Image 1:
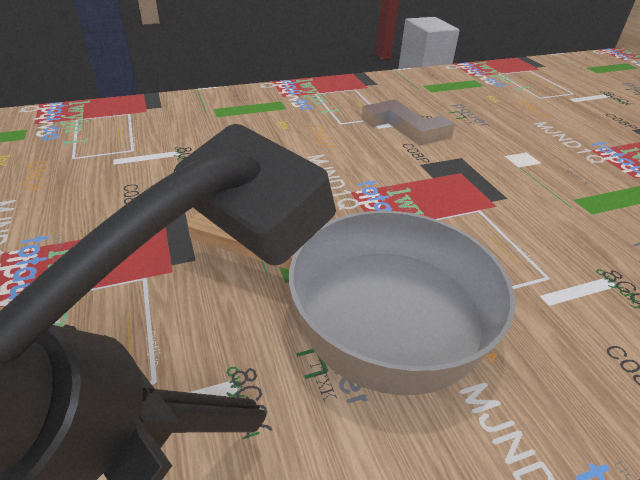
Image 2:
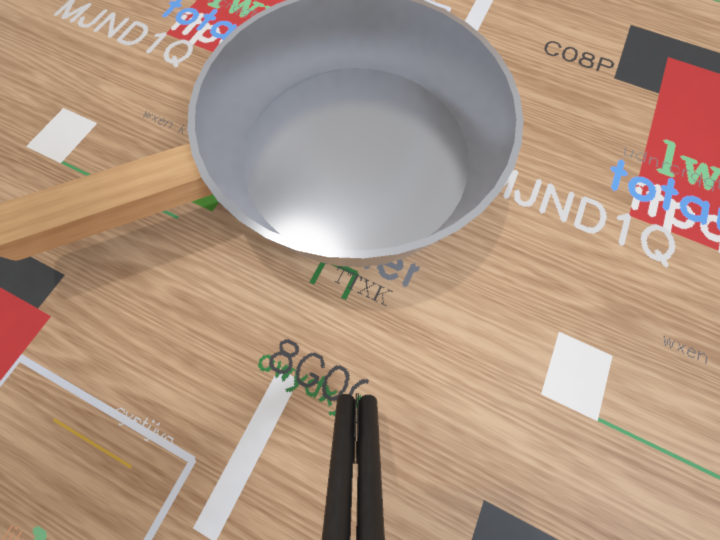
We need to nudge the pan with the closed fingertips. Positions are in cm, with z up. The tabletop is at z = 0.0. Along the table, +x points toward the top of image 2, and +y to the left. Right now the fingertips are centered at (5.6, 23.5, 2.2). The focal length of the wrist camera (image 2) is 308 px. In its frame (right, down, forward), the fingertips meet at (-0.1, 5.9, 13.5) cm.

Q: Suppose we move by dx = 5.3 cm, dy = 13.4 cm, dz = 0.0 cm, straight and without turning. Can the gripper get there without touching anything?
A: Yes

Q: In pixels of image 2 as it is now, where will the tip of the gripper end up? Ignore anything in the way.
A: (81, 286)
